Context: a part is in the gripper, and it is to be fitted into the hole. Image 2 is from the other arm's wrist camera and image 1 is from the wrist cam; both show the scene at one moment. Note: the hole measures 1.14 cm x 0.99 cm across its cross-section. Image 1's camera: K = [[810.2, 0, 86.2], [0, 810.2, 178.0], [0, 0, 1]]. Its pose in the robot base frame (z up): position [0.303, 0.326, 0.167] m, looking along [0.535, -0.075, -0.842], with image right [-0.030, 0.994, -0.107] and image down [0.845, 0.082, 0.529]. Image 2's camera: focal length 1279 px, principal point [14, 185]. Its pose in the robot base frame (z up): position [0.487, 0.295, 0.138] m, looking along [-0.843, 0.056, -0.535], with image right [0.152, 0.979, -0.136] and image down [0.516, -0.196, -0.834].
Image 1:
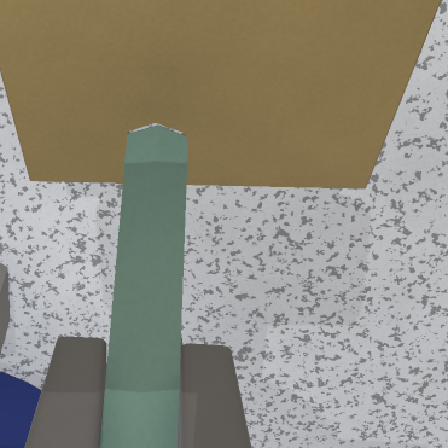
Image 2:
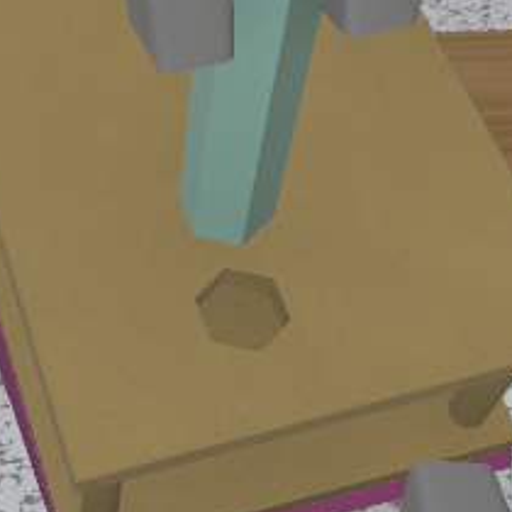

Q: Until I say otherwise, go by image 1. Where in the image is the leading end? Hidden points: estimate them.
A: [157, 142]
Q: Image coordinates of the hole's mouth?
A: [155, 141]
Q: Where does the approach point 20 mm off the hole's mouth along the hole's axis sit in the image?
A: [151, 243]
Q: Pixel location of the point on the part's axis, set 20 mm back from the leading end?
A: [150, 252]
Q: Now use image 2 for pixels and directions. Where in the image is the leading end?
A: [225, 209]
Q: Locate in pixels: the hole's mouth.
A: [242, 309]
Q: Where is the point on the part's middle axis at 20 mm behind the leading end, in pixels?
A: [242, 106]
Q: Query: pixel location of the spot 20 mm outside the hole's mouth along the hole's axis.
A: [267, 223]
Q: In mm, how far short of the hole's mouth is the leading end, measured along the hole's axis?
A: 6.8 mm
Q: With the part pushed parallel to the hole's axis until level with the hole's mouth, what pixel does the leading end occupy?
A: [219, 238]
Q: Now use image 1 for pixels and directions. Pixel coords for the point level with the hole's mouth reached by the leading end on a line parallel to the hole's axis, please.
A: [158, 108]
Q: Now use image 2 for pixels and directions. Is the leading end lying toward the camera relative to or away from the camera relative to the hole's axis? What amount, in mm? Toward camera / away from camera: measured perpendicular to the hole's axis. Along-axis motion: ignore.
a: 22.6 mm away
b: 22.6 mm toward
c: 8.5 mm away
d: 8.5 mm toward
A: c
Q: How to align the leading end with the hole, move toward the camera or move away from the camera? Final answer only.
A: toward
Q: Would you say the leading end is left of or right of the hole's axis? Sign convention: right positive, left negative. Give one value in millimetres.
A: -4.7
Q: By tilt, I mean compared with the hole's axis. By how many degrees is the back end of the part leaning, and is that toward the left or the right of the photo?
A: 1.7°, toward the left.
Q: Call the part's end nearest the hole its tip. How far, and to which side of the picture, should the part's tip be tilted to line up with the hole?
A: 1.7° to the left
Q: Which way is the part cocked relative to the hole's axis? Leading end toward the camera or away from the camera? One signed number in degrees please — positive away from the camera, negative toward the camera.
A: -0.8
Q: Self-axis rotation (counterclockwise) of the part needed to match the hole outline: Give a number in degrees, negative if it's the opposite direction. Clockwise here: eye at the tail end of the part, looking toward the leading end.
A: 2.3
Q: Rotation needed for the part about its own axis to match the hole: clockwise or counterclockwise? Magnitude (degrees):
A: 2.3 degrees counterclockwise
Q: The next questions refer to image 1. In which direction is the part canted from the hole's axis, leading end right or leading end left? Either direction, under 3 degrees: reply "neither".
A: neither
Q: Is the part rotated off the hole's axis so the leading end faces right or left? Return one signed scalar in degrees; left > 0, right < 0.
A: -1.0
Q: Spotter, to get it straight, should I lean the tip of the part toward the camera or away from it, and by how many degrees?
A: Toward the camera, 1.6°
